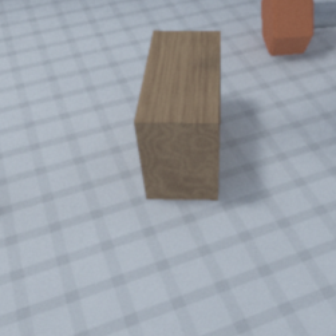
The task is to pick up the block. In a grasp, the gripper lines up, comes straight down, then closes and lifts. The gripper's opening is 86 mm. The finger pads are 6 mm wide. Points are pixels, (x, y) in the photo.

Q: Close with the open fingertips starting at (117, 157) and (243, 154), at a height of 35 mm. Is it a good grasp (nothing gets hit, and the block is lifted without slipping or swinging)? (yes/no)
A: yes
